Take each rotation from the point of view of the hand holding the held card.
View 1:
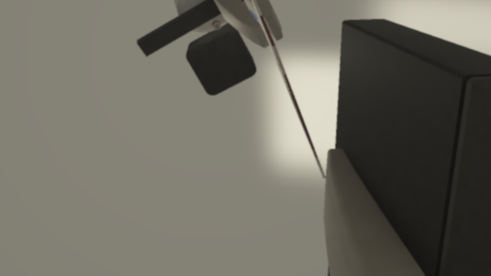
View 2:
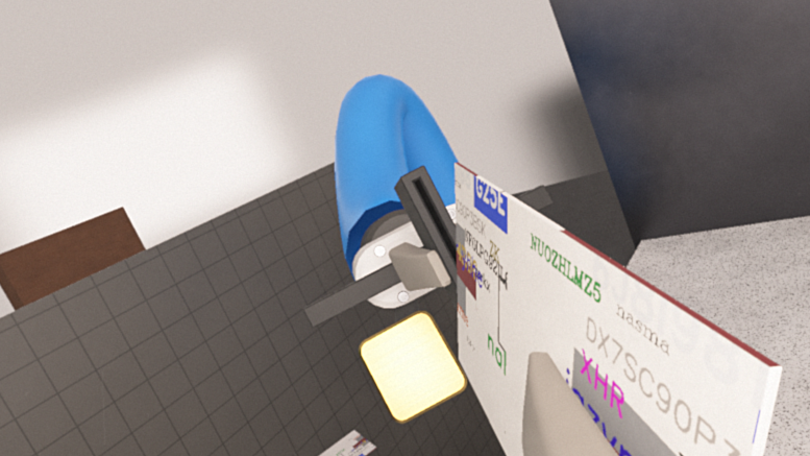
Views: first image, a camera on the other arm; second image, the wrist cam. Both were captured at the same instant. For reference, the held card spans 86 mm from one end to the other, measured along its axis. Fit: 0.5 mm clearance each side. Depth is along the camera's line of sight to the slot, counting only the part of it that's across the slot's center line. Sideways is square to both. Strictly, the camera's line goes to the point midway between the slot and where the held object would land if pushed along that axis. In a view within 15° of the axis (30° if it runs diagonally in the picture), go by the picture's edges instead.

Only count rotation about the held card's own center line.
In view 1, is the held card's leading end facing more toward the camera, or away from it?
toward

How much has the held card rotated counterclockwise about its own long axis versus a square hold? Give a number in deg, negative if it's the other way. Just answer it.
5
